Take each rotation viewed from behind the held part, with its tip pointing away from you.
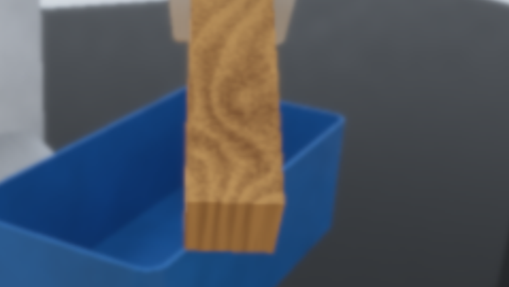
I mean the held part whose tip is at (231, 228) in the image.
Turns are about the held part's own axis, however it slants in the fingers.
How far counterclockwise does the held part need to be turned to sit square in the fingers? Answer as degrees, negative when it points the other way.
0
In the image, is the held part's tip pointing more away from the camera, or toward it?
Toward
